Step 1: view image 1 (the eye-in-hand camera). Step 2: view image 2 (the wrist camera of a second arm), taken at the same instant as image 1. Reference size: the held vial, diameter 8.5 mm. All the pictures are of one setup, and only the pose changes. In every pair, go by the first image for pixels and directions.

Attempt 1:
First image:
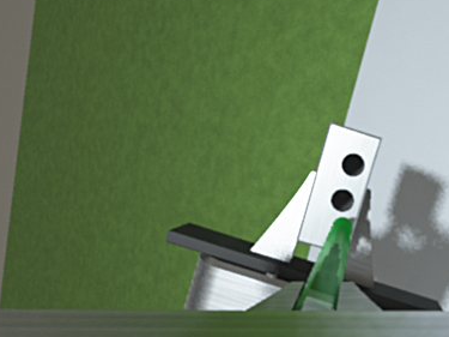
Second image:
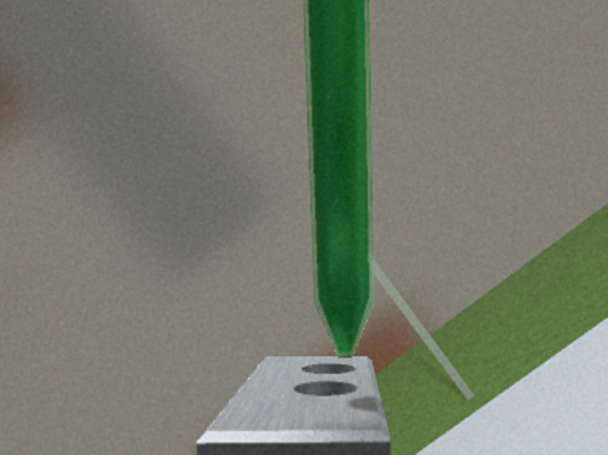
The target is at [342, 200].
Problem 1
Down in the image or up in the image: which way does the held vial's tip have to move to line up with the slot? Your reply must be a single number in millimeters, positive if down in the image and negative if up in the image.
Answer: -8.9
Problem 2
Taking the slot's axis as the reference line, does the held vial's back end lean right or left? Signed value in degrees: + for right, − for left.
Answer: -1
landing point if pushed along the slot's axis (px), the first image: [344, 220]
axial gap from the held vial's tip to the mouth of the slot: 6.6 mm

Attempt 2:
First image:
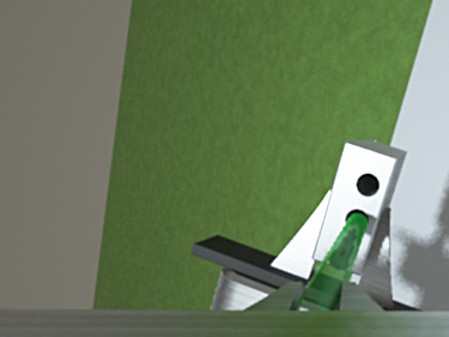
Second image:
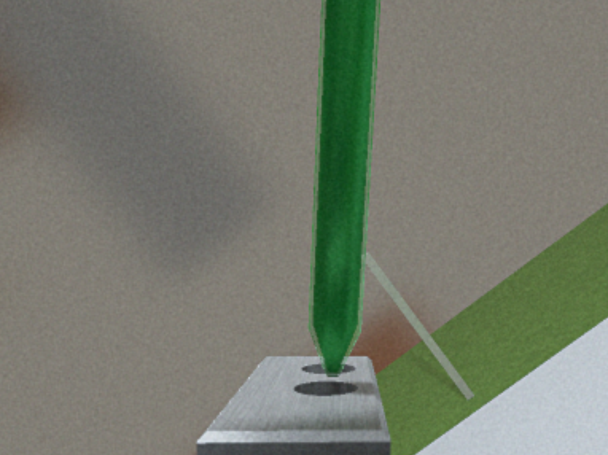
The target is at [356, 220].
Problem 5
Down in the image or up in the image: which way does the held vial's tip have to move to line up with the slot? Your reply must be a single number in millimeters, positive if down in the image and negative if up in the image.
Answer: 0.8
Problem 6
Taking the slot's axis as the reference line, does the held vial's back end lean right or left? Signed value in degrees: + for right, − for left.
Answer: 3
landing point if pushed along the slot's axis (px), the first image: [360, 218]
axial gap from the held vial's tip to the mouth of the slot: 1.8 mm

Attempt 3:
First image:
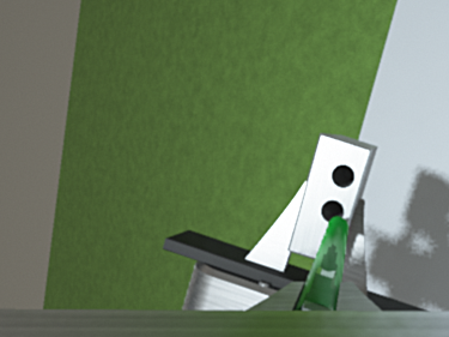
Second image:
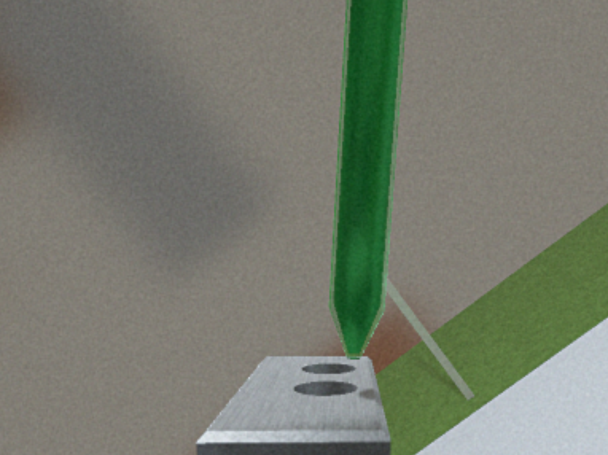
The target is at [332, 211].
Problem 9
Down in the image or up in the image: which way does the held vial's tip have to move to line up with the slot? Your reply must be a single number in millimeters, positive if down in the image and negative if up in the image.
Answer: -4.1
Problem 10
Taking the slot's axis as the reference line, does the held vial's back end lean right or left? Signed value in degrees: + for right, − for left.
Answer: 4
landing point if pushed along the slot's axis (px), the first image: [340, 220]
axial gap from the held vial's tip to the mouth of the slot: 5.4 mm

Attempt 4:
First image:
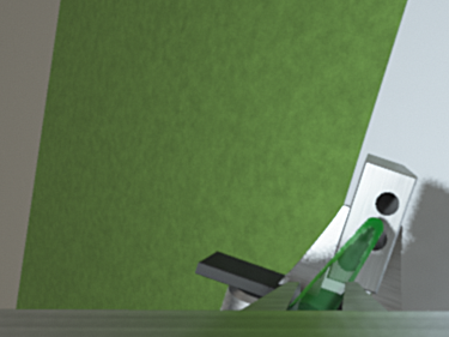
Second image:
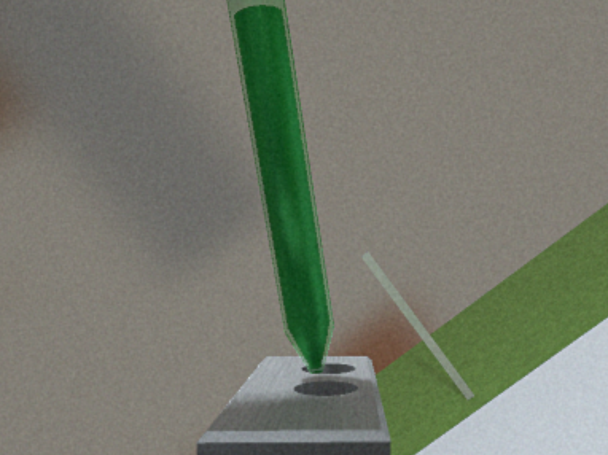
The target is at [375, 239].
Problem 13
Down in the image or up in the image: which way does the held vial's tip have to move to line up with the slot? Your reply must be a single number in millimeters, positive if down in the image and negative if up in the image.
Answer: 7.1
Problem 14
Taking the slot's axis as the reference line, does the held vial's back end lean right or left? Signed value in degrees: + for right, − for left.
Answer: -9
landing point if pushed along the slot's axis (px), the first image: [376, 222]
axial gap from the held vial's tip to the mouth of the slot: 1.2 mm

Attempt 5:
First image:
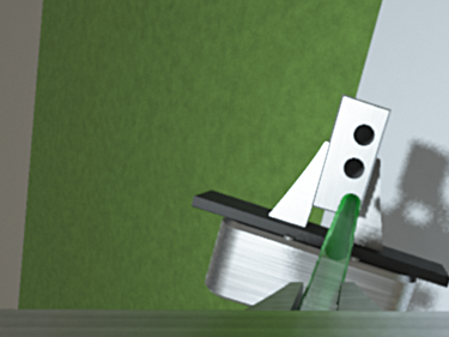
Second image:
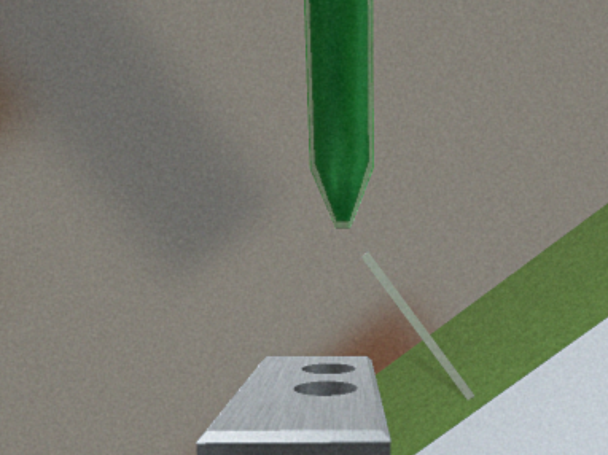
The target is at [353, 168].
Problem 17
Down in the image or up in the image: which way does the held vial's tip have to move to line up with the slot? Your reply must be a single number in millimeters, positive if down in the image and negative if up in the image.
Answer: -9.6
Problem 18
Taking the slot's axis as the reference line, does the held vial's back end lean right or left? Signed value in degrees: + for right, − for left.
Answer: -2
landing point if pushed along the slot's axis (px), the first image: [354, 188]
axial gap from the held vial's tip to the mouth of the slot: 24.7 mm

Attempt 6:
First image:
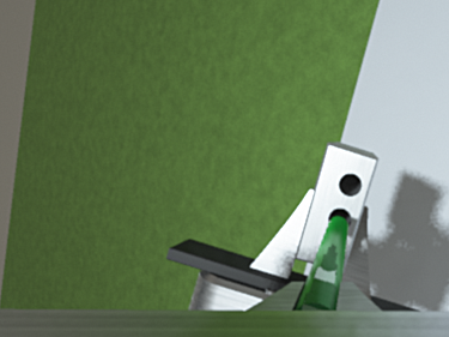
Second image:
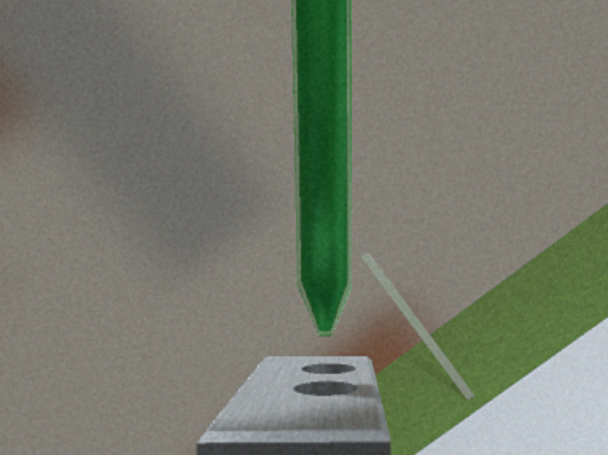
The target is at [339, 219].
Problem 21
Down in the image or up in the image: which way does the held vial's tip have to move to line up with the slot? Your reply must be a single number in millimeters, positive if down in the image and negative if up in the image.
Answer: 0.0
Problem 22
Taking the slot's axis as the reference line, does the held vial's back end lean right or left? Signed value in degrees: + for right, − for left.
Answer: 0
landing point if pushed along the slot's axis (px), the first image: [339, 219]
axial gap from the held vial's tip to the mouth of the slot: 8.5 mm
